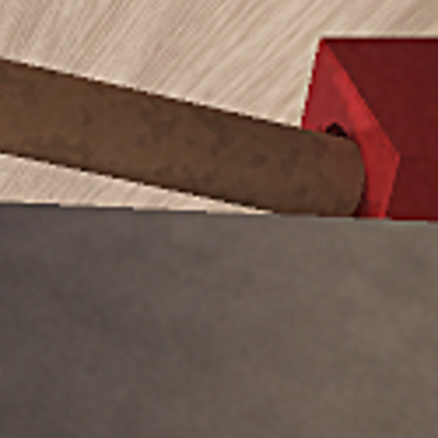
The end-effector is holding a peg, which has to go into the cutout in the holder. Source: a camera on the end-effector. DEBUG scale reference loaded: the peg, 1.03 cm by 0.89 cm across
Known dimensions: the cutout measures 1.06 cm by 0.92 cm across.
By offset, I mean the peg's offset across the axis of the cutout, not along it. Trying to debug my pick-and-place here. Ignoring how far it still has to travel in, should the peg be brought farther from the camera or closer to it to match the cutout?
Farther
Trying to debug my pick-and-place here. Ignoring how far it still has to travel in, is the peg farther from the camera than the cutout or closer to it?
Closer
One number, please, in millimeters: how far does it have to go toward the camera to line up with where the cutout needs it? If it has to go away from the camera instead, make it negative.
-3.3 mm
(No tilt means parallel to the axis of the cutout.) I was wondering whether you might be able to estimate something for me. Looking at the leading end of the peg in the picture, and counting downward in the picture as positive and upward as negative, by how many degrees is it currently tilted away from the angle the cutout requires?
+11.1°
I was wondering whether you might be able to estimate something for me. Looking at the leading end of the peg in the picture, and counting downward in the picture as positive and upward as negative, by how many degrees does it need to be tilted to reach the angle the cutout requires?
-11.1°
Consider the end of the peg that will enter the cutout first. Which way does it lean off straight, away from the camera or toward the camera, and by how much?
Away from the camera, 12.1°
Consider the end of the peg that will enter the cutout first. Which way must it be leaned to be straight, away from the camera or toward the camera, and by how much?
Toward the camera, 12.1°
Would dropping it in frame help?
No
